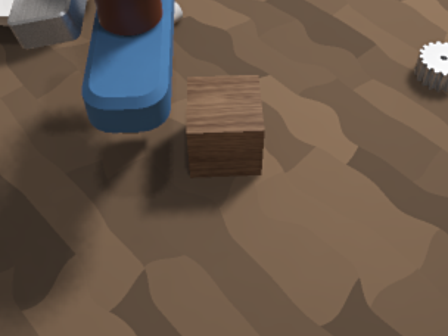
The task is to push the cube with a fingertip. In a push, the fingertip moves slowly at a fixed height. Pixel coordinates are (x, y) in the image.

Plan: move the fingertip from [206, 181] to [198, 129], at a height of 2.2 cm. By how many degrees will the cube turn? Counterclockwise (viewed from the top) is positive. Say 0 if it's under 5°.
-38
